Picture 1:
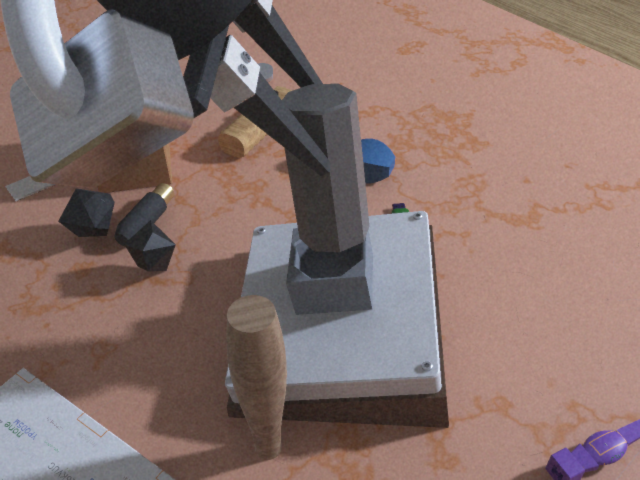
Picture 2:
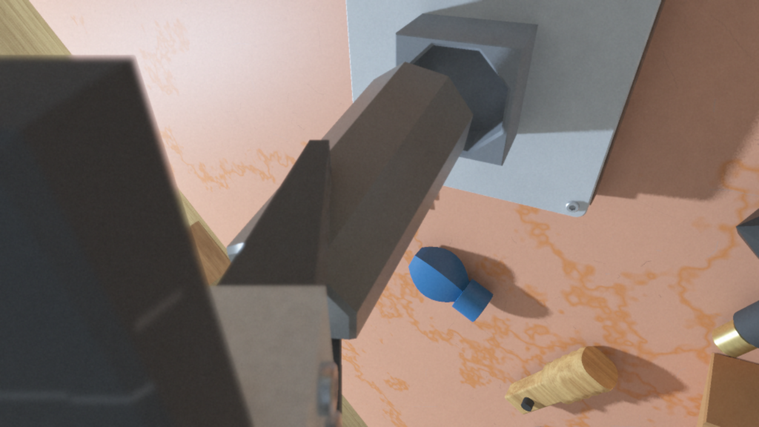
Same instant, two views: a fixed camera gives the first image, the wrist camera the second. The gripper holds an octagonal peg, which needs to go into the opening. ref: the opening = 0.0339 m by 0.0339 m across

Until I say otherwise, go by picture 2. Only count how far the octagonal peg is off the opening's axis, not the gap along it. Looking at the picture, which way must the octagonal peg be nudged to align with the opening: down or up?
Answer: Down

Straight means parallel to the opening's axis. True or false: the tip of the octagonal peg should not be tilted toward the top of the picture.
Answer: True

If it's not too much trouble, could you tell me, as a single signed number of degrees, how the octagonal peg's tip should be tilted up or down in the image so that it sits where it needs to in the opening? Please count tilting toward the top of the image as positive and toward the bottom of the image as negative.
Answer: -10°

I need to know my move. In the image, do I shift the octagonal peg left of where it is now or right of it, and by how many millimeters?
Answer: Right of it, 5.7 mm

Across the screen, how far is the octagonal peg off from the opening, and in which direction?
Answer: 5.7 mm to the left

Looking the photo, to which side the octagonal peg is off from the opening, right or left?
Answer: Left

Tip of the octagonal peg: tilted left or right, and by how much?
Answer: Right by 2°

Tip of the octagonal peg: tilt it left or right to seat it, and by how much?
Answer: Left by 2°

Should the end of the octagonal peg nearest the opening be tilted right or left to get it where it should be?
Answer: left
